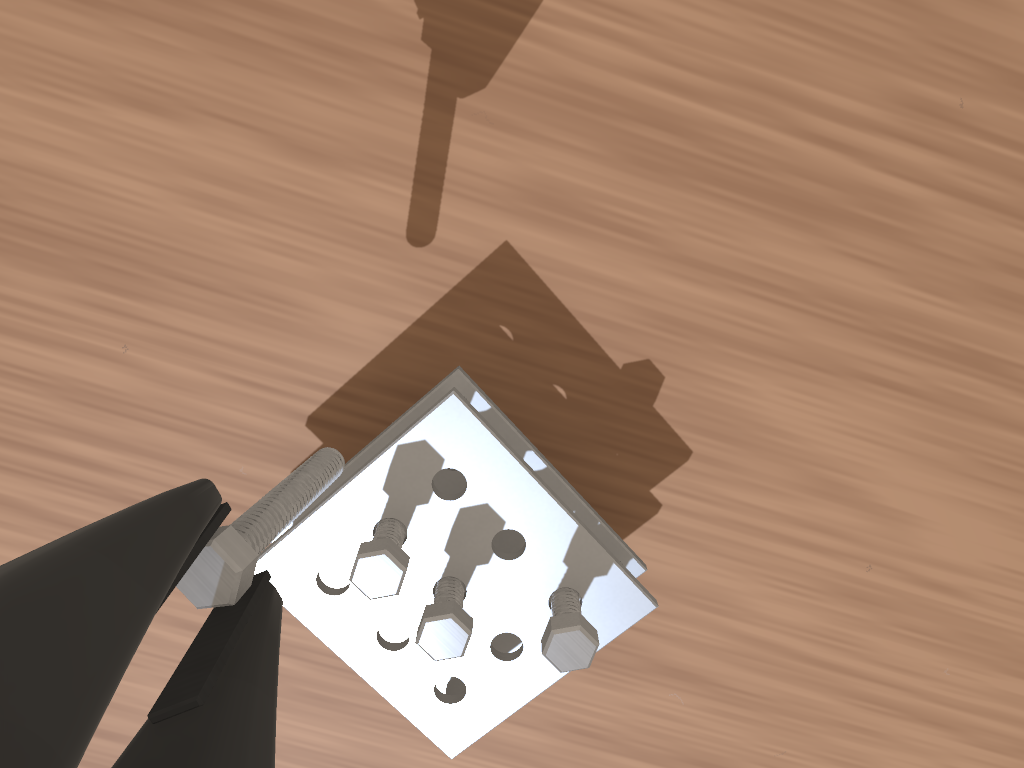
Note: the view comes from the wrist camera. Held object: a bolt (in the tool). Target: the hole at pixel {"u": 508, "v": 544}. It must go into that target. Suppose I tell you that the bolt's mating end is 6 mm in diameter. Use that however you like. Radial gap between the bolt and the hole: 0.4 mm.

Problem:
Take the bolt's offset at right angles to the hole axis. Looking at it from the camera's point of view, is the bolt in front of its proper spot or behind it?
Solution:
front
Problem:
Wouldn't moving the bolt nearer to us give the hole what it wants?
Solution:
No
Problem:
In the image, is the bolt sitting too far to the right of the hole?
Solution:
No
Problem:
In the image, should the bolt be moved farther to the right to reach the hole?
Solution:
Yes
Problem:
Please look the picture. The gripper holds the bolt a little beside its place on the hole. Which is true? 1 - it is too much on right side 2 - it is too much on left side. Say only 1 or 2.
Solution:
2
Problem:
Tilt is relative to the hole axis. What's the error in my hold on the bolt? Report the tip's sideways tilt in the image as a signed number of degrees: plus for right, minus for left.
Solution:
10°
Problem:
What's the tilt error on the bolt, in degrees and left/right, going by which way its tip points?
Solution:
10° right
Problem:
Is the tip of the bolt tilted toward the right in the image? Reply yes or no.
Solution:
yes
